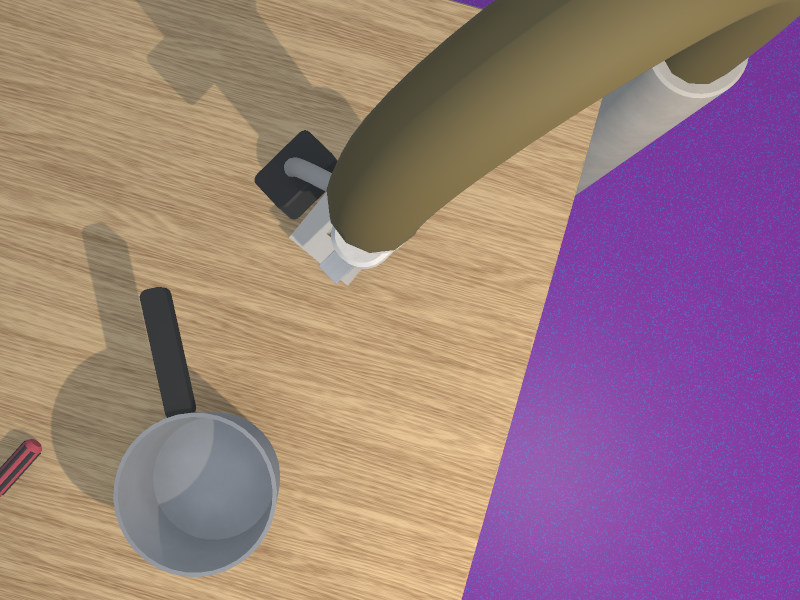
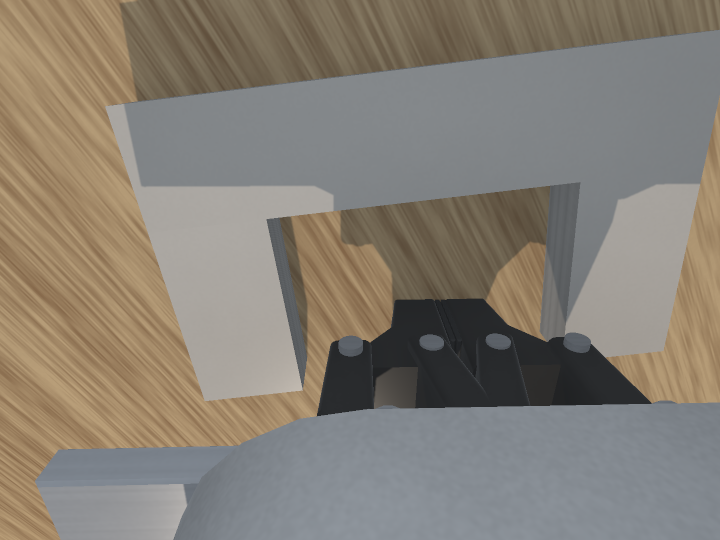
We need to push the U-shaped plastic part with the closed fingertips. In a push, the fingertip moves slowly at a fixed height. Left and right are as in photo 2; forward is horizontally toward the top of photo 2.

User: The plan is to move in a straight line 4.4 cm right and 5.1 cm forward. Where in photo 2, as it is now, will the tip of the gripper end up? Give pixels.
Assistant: (679, 107)

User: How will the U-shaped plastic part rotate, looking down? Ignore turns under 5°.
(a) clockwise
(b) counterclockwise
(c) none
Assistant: b
